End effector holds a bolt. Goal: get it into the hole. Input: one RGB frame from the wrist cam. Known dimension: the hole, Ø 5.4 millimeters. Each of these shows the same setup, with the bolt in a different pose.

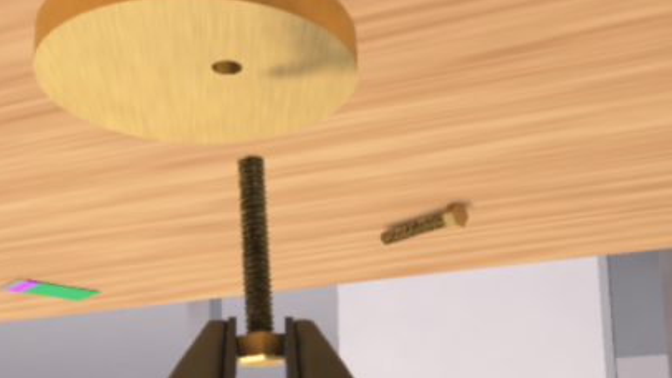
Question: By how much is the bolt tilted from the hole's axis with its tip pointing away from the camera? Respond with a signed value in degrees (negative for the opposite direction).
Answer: 0
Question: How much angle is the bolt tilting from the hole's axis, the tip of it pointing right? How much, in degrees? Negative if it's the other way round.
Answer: -3
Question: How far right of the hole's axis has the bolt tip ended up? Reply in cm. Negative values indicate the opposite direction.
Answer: 0.40
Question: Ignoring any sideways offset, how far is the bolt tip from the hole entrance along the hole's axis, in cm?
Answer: 1.49 cm

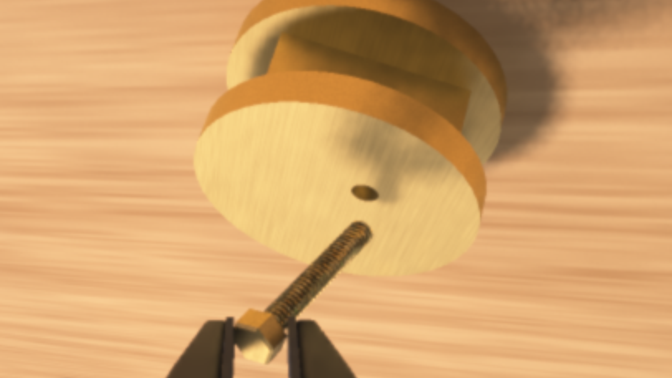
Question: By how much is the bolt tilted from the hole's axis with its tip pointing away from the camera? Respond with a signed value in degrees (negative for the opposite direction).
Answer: 16
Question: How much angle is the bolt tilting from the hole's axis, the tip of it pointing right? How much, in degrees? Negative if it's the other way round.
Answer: 21
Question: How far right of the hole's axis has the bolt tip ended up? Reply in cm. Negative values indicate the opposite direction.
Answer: 0.14
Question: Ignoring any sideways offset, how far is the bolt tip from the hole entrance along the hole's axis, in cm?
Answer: 0.77 cm

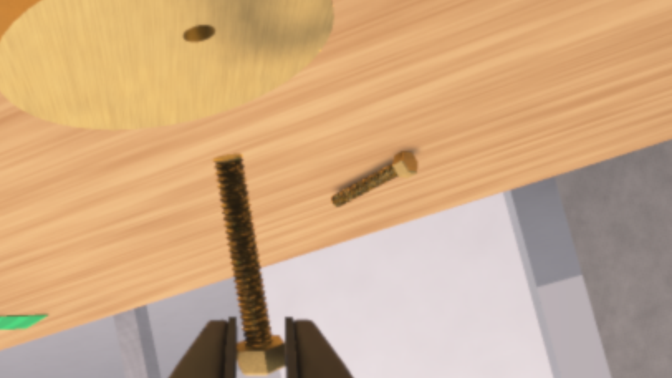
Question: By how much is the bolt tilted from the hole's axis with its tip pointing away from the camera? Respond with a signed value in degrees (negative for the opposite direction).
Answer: -28
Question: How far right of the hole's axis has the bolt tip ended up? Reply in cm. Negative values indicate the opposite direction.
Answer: 0.02
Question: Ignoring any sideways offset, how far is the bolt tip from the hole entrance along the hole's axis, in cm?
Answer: 2.12 cm

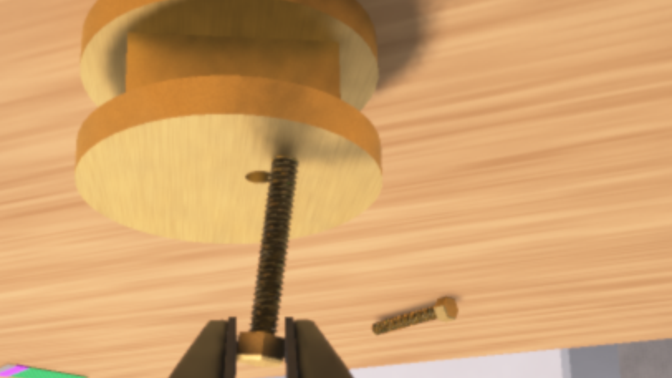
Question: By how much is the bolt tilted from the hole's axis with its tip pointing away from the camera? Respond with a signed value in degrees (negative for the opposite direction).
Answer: -5
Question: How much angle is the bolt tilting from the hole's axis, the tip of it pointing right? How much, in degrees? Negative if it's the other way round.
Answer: 8
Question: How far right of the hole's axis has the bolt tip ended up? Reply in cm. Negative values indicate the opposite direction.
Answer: 0.45
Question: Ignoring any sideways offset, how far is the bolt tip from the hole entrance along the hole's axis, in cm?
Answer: 0.05 cm

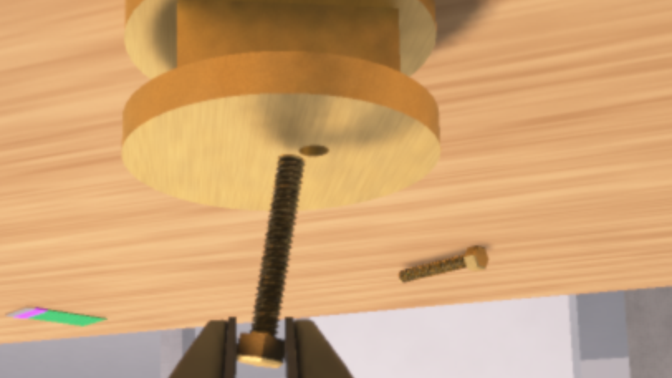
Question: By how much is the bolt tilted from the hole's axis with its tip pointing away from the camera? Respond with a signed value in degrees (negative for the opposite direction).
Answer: -2
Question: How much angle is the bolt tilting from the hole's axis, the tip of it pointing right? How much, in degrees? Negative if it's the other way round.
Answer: 9
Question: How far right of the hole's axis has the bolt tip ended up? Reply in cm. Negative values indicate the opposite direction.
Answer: -0.38
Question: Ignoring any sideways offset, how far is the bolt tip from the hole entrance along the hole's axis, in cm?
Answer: 0.23 cm

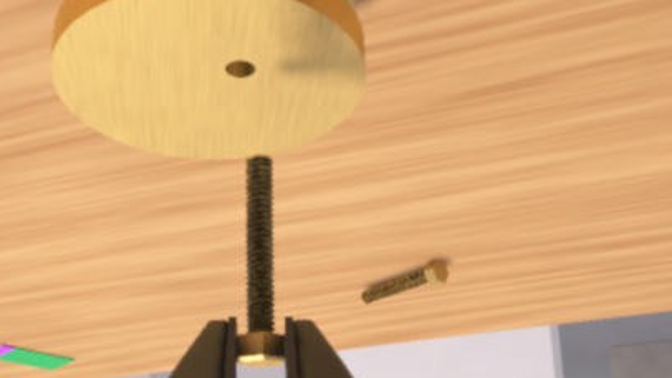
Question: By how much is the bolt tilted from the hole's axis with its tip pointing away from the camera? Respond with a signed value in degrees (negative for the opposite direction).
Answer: -6
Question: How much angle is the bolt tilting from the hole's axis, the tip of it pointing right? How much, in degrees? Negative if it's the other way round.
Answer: 0
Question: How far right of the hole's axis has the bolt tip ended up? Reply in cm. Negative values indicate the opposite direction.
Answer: 0.32
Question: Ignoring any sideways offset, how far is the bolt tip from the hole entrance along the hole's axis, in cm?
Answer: 1.68 cm

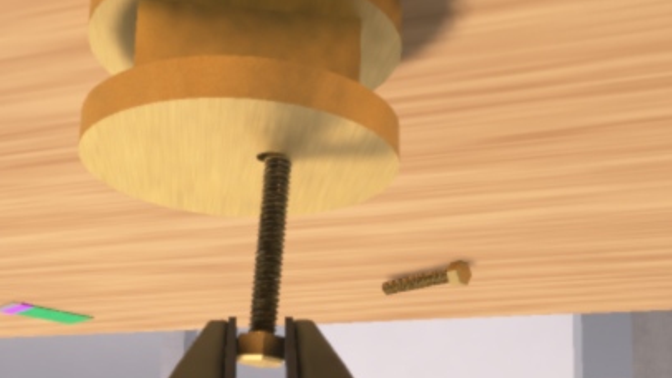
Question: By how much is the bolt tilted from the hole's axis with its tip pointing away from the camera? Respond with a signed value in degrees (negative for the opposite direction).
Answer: 0
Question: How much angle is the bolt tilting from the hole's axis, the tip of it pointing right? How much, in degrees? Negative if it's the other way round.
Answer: 3
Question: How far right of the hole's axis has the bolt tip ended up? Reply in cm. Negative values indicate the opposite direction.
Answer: 0.12
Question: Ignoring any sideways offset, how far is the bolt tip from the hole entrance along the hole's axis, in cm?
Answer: 0.03 cm

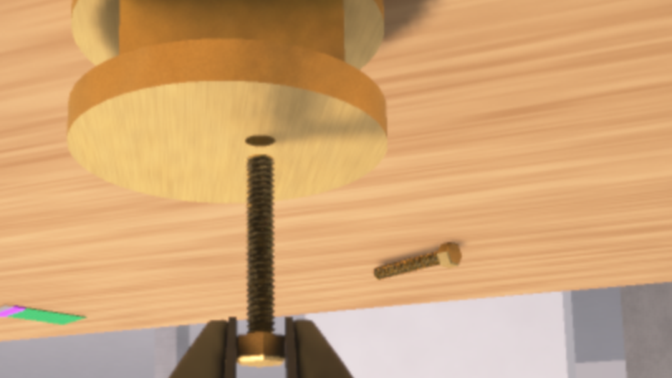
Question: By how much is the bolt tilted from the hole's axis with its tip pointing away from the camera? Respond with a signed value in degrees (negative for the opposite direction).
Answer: 0
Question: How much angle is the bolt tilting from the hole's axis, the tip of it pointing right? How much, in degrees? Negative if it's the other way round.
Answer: 0
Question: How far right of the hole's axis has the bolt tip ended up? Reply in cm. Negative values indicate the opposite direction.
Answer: 0.00
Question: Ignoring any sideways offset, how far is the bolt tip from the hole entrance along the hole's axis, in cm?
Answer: 0.33 cm
